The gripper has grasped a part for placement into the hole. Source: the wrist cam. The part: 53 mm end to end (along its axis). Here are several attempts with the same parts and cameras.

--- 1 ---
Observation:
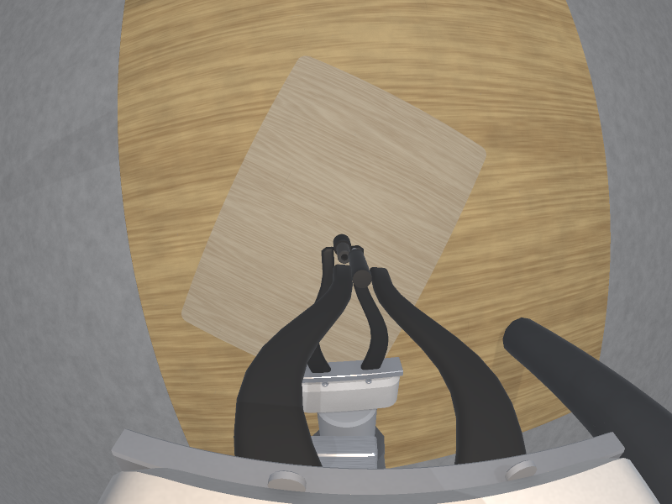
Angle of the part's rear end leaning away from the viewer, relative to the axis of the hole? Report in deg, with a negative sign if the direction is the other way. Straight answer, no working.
-8

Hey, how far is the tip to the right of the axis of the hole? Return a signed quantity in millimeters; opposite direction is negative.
6.3
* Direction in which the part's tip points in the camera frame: [-0.01, -0.22, 0.98]
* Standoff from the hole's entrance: 0.4 mm

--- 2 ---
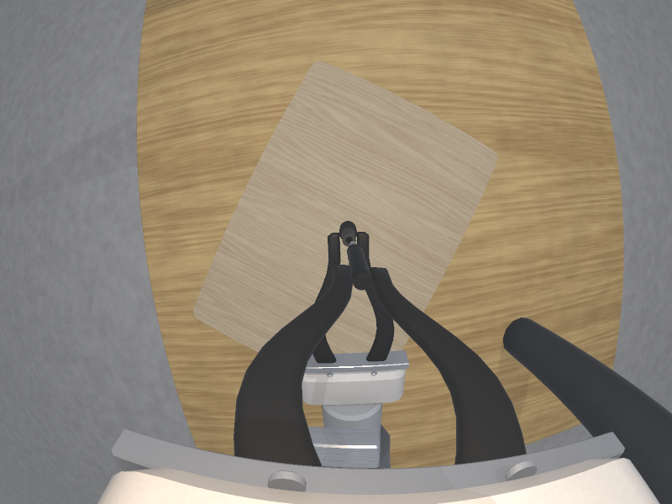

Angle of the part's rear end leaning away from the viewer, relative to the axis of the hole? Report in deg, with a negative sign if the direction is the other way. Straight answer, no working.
1

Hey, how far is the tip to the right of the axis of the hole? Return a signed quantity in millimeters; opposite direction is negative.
1.9
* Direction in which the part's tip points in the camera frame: [-0.02, -0.31, 0.95]
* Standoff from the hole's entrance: 6.7 mm

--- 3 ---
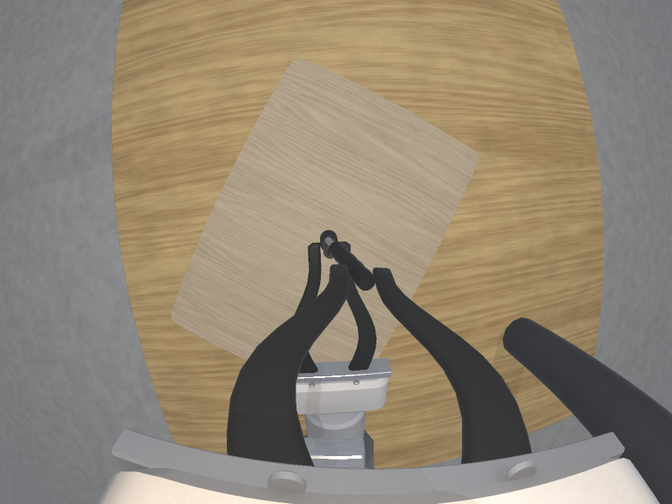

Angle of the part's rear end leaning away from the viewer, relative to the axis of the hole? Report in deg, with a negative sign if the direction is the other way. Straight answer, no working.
5

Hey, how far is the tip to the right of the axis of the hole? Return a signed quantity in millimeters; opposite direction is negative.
-0.5
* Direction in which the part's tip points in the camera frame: [-0.33, -0.36, 0.87]
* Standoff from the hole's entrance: 0.6 mm

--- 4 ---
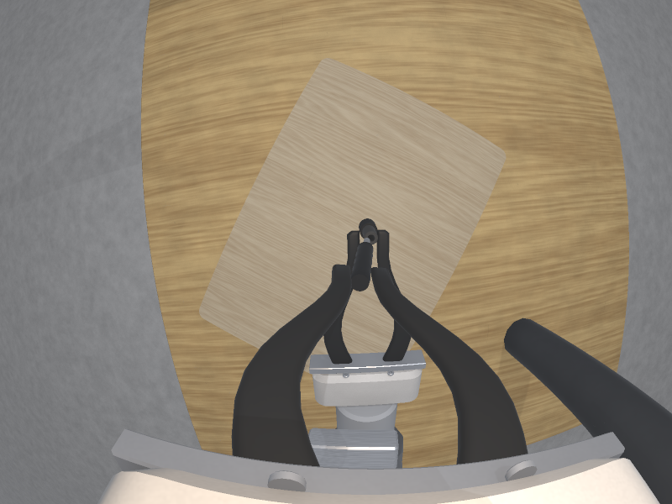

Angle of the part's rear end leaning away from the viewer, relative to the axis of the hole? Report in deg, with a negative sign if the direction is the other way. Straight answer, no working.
0

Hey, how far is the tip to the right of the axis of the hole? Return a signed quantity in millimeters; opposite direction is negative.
-2.7
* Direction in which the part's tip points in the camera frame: [0.14, -0.36, 0.92]
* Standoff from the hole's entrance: 2.9 mm

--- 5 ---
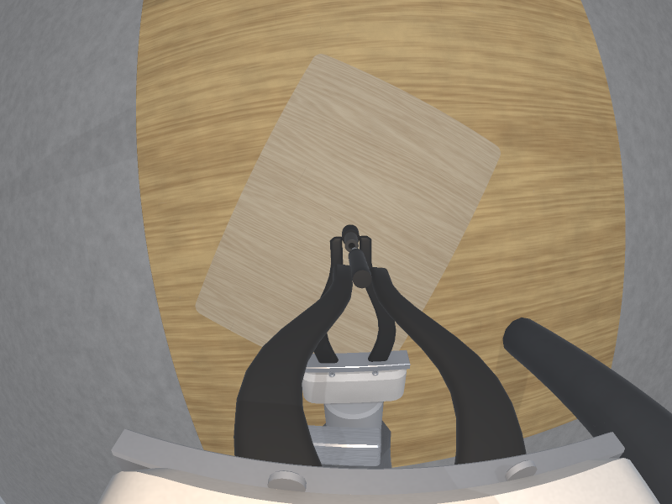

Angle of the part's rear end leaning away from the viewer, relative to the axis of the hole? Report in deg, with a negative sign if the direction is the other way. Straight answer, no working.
-7

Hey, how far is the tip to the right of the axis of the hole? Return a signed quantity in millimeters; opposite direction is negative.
1.4
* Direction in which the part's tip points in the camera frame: [0.00, -0.23, 0.97]
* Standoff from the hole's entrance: 5.5 mm

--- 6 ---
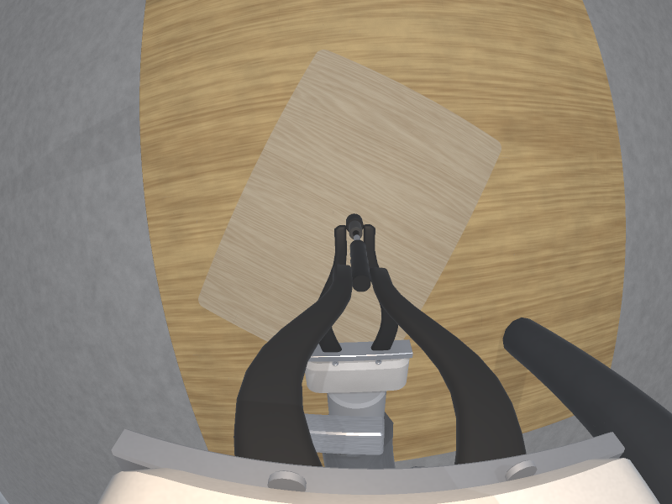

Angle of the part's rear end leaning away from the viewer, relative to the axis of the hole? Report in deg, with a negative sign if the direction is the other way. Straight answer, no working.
3

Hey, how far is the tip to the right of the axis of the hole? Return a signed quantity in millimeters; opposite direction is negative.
0.2
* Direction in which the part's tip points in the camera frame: [0.02, -0.40, 0.92]
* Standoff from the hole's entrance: 11.1 mm

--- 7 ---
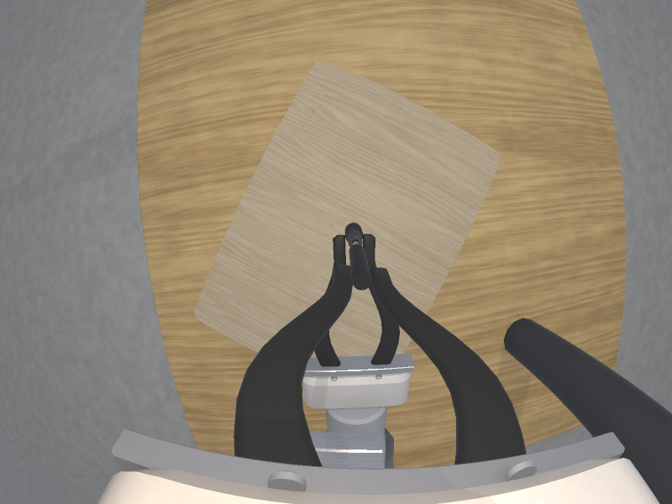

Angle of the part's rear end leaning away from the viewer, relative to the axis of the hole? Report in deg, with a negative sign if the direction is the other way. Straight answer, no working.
0

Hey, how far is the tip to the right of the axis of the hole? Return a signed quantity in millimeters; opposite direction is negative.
0.0
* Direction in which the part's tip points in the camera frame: [0.01, -0.31, 0.95]
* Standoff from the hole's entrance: 2.6 mm

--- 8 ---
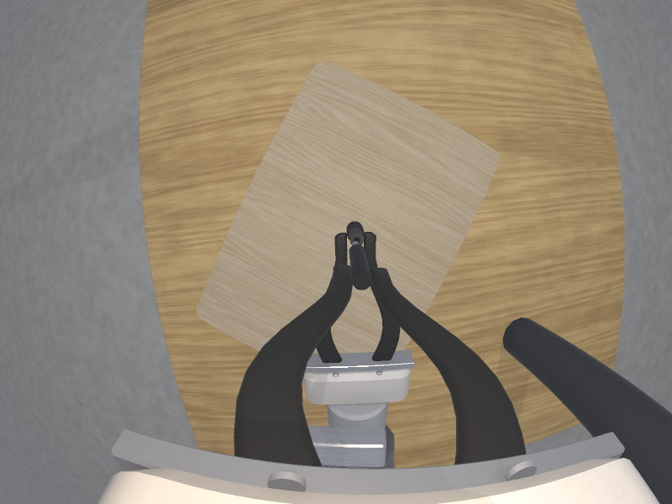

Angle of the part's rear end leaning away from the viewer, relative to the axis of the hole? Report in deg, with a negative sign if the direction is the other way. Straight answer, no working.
0

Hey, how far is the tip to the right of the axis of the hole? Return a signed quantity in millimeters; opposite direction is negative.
-1.0
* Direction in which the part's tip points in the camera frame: [0.01, -0.31, 0.95]
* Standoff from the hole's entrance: 7.5 mm
